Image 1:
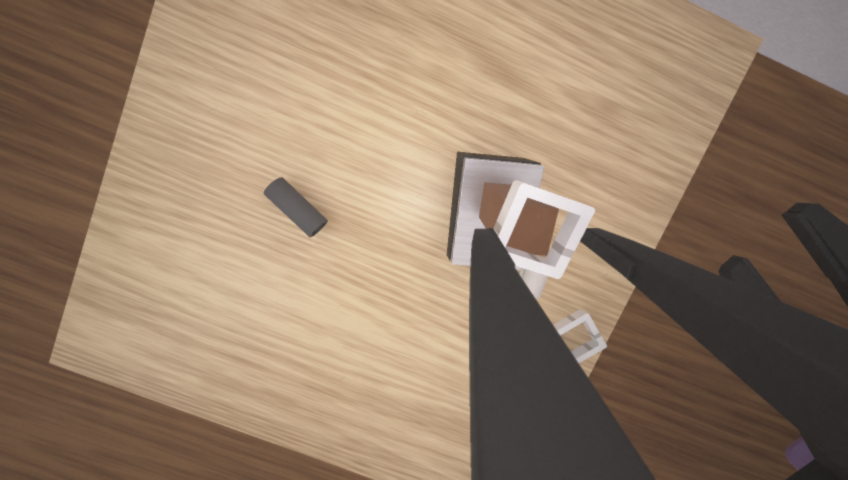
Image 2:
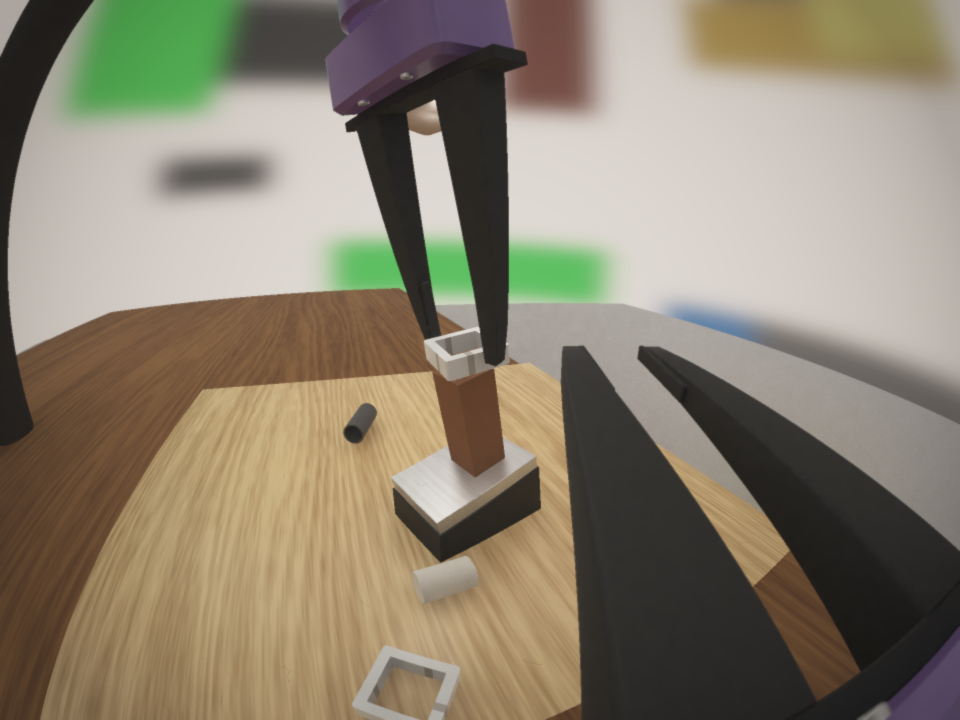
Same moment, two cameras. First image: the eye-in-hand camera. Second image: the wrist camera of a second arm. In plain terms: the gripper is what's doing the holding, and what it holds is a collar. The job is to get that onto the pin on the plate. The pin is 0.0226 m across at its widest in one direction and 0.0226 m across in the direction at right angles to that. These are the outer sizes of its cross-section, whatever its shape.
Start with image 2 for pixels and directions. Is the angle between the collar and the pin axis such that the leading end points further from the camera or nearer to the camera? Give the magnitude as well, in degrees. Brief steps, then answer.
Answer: If it were straight, the collar would be seen about 65° from end-on
It's seen about 66° from end-on
Its rear end leans 66 - 65 = 1° further from the camera, so its leading end points nearer to the camera
Answer: 1° nearer
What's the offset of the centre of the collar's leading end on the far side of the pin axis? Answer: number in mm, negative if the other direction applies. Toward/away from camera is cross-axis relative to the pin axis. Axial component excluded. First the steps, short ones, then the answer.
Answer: Image 2: leading end at [466, 360], pin at [462, 369]
Image 1: leading end at [532, 227], pin at [528, 230]
Let g be the gap along the axis, d the offset away from image 2's camera, and s the offset to the right in image 2
s ≈ 2.6 mm
In image 2 it looks 4.1 mm out along the axis: 0.9 g + 0.44 d = 4.1
In image 1 it looks 0.0 mm out along the axis: 0.44 g - 0.9 d - 0.07 s = 0.0
Solving: g = 3.8 mm, d = 1.6 mm
Answer: +1.6
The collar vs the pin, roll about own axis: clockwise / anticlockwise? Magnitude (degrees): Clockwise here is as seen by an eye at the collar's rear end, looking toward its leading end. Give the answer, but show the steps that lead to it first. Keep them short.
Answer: Across its leading end, its midline runs from [436, 369] to [494, 352]
Matched to the pin, that would run from [439, 372] to [490, 350]
So it's rolled about 13° clockwise
Answer: 13° clockwise
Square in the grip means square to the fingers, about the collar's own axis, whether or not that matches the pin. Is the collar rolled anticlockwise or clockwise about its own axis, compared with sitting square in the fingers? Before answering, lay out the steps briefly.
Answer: Across its leading end, its midline runs from [436, 369] to [494, 352]
Square in the fingers, that would run from [441, 372] to [488, 350]
So it's rolled about 19° clockwise
Answer: clockwise
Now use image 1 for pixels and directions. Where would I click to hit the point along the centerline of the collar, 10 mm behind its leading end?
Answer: [541, 233]
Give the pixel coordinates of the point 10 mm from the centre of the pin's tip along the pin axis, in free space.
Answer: [536, 238]
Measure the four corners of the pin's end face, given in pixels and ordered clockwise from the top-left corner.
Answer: [508, 204], [559, 209], [547, 255], [499, 251]
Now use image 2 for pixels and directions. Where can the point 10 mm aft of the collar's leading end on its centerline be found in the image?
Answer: [464, 342]
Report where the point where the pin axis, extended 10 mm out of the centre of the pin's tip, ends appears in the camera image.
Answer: [459, 352]
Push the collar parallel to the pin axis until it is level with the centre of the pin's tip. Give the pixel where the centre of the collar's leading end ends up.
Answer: [467, 367]
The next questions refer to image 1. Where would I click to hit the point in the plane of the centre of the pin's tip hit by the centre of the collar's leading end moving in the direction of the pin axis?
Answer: [530, 224]
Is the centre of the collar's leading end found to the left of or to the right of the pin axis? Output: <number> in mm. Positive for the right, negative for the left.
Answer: +0.4
